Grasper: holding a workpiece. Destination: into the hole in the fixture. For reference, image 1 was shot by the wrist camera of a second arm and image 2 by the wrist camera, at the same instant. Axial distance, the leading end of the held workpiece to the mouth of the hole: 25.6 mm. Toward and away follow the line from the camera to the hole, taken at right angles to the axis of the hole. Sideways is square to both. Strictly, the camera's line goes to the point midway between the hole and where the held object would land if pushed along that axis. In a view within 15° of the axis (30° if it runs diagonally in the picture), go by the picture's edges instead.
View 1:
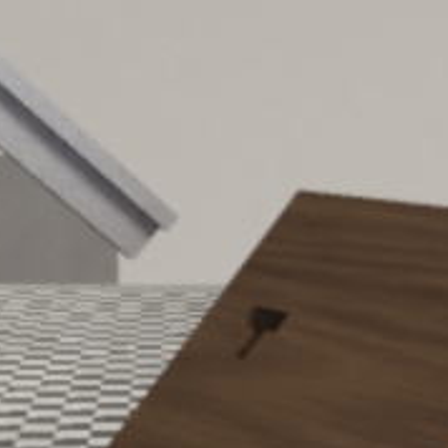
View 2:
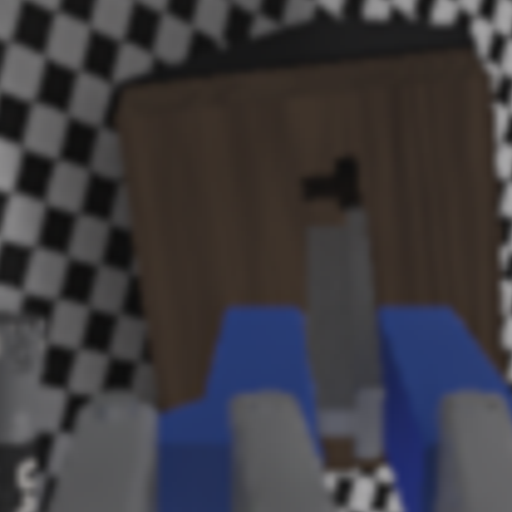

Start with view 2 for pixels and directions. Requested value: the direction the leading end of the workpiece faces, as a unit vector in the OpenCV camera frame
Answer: [0.05, -0.41, 0.91]
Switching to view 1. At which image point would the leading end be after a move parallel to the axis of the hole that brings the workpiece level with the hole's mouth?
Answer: (252, 338)
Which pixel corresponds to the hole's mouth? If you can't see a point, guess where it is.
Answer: (253, 333)
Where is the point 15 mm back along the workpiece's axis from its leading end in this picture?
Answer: (75, 171)
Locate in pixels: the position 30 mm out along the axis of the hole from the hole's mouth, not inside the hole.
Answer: (130, 209)
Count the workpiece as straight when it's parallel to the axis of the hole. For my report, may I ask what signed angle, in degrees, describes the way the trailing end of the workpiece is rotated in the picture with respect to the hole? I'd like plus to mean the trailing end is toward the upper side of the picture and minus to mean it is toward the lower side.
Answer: -3°
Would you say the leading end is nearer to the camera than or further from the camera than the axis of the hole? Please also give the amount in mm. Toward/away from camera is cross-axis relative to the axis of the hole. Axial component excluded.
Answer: 0.9 mm nearer
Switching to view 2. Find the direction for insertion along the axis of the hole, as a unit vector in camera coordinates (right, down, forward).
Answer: [-0.01, -0.40, 0.92]
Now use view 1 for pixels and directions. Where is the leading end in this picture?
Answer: (147, 234)
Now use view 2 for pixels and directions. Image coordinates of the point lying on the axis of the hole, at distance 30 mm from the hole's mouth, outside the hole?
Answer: (344, 240)
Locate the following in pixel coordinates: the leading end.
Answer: (335, 236)
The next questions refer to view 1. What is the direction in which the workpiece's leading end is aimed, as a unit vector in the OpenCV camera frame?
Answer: [0.55, 0.50, 0.67]
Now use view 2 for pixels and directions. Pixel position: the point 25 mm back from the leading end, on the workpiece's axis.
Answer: (338, 292)
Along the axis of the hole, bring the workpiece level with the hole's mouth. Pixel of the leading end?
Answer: (325, 190)
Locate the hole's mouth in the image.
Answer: (330, 186)
